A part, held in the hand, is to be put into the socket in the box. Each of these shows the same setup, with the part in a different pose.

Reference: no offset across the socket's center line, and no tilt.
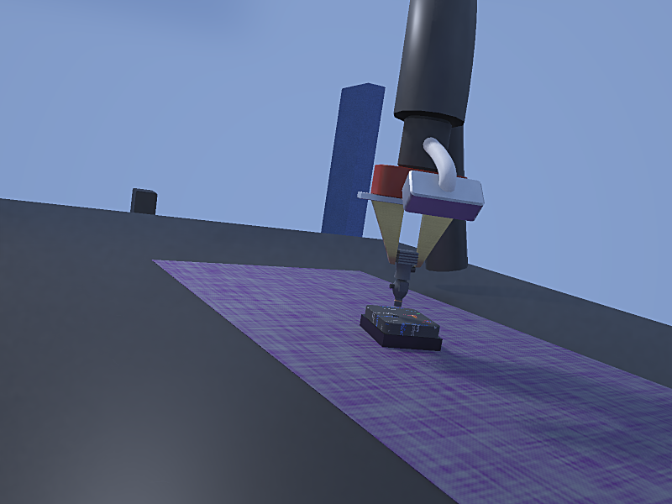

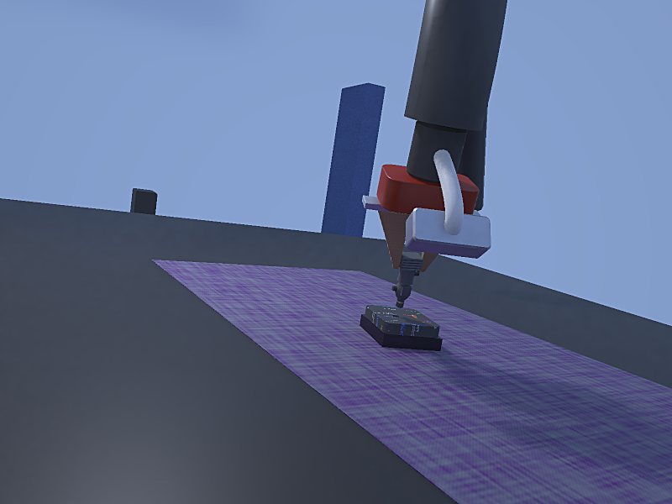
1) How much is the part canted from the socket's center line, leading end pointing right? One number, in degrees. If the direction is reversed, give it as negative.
-3

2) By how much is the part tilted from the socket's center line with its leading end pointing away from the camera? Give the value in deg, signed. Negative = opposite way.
16
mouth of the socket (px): (395, 316)
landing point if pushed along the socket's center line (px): (397, 316)
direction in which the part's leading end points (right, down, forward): [-0.16, 0.91, 0.39]
